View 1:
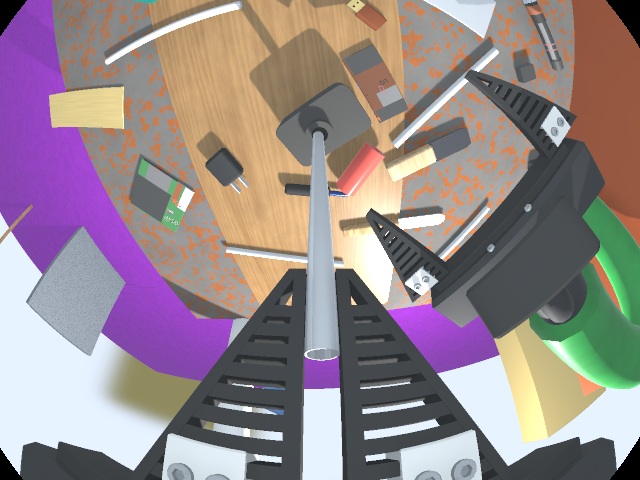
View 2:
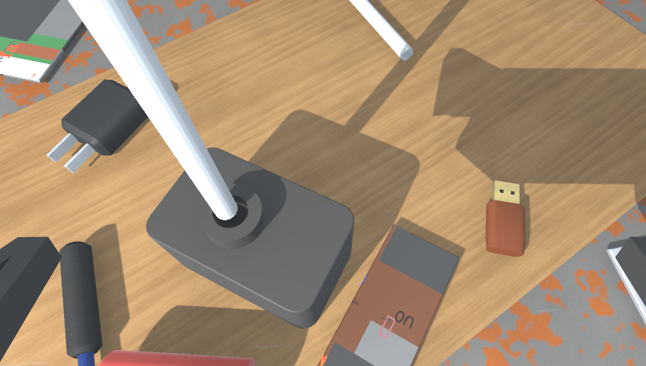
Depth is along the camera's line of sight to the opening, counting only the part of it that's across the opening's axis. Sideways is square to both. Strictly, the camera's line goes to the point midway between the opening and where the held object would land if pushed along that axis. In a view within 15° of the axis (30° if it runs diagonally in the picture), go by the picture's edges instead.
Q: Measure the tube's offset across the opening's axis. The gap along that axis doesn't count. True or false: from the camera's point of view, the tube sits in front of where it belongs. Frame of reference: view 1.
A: False
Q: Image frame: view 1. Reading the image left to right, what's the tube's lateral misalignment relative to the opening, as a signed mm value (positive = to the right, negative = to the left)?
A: -1.4 mm
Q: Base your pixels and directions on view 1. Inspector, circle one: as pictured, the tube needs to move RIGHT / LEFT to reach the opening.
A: Right
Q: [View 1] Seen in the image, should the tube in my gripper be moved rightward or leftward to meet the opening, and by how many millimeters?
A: Rightward, 1.4 mm
